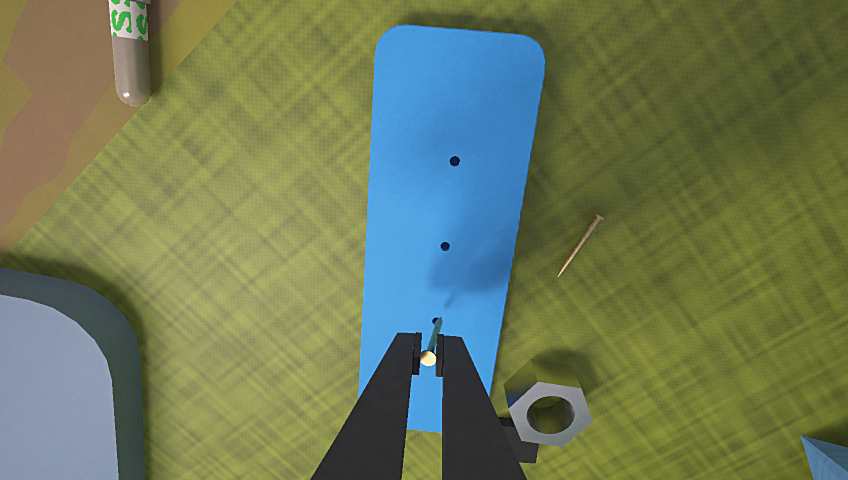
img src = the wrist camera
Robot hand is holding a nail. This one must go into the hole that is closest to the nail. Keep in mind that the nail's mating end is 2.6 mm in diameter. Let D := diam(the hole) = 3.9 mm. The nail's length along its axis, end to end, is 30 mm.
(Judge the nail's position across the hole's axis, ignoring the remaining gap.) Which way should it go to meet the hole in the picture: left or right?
Left

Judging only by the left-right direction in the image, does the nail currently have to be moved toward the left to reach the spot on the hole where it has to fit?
Yes

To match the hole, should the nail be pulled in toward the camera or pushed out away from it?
Pushed out

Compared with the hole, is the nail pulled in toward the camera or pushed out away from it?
Pulled in

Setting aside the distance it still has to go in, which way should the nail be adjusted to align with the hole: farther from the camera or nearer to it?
Farther

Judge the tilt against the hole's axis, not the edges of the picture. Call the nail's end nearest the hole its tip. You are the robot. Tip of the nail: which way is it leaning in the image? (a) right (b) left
a
